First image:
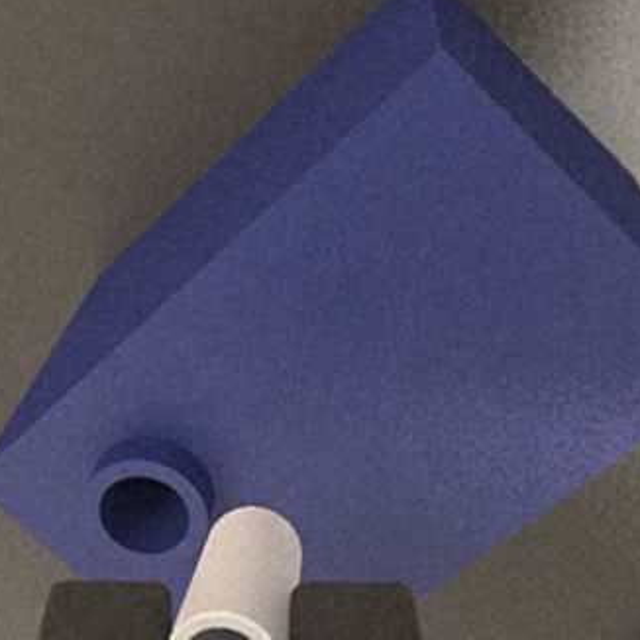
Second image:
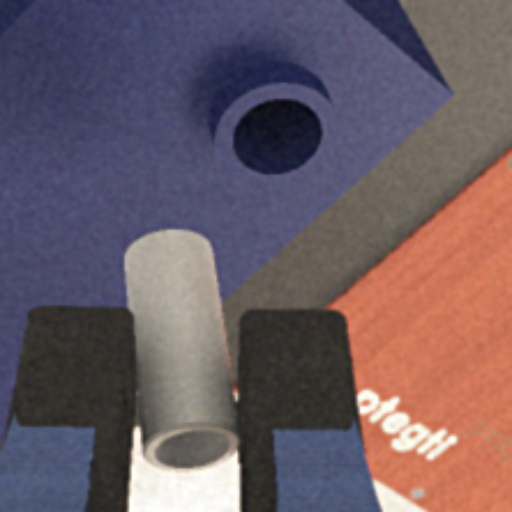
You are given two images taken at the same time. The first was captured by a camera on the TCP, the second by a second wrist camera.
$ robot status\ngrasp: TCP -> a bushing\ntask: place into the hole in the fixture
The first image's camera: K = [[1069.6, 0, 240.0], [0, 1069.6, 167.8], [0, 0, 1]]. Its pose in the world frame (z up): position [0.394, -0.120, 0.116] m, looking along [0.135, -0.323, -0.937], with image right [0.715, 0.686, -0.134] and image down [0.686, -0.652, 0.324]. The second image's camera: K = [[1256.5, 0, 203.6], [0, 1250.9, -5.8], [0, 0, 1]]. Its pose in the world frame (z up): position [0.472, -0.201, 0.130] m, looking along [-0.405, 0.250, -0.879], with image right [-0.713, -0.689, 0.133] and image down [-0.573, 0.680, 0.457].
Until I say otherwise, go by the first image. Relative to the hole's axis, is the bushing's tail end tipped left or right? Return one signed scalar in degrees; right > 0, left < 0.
-3
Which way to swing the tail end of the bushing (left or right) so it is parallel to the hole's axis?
Right
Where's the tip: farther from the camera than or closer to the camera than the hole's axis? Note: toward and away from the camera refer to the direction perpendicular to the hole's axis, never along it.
Closer
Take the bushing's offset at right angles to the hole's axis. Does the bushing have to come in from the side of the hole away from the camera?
No
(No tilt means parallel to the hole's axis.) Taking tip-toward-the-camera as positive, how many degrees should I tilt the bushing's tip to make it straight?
15 degrees
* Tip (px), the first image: [253, 553]
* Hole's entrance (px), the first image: [144, 515]
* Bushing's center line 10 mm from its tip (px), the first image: [235, 622]
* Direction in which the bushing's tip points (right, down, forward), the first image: [0.13, -0.06, 0.99]
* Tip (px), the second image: [168, 256]
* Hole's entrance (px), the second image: [277, 137]
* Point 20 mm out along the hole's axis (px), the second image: [331, 300]
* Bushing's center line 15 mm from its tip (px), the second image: [191, 439]
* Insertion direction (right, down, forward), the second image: [-0.13, -0.46, 0.88]
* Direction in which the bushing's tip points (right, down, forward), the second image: [-0.12, -0.68, 0.73]
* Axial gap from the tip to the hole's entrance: 8.7 mm
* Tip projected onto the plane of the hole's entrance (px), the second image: [157, 189]
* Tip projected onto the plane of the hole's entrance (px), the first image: [267, 480]
